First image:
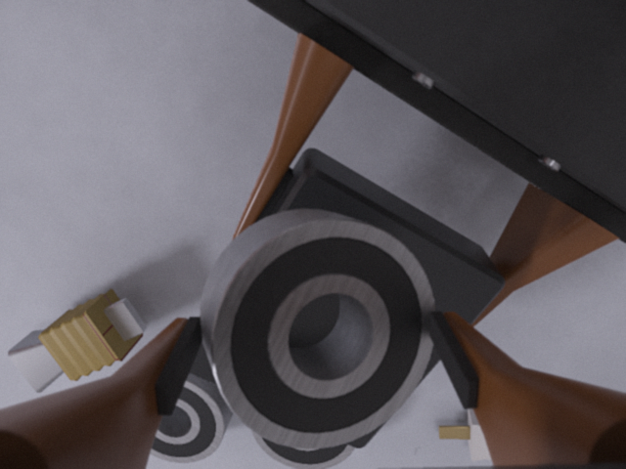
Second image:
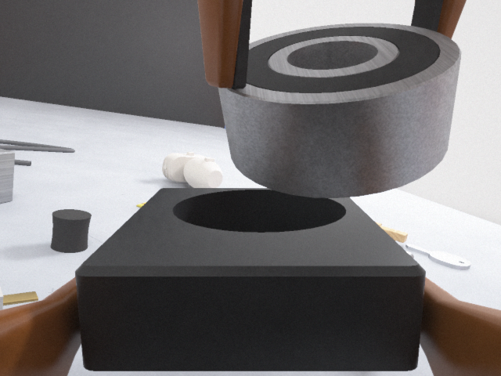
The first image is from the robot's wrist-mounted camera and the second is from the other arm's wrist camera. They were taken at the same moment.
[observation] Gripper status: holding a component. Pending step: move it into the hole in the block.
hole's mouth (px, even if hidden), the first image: (315,347)
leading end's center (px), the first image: (303,310)
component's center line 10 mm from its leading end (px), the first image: (320,326)
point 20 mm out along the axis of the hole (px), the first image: (316,403)
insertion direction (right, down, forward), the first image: [-0.01, -0.42, 0.91]
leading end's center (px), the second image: (333,136)
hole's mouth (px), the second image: (259,206)
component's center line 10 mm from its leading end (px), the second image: (332,87)
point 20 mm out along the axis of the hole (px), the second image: (259,124)
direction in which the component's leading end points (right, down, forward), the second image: [0.13, 0.82, 0.55]
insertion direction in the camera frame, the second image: [0.00, 0.98, 0.20]
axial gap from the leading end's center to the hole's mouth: 18.6 mm
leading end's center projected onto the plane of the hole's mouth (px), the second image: (329,228)
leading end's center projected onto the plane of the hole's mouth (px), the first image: (304,266)
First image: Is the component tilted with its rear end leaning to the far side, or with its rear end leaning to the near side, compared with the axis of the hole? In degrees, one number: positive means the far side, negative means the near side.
-15
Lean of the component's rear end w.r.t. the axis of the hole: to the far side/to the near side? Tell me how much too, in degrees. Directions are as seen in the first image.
near side, 15 degrees
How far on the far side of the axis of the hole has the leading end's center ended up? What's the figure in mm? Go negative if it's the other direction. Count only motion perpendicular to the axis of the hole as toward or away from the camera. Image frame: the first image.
-22.8
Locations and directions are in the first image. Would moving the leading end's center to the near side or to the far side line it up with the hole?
far side
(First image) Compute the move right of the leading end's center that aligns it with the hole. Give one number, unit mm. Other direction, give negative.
2.6
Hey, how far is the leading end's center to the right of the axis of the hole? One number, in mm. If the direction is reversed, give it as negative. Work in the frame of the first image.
-2.6
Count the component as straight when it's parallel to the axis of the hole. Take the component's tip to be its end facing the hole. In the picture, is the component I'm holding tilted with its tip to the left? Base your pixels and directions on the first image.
Yes
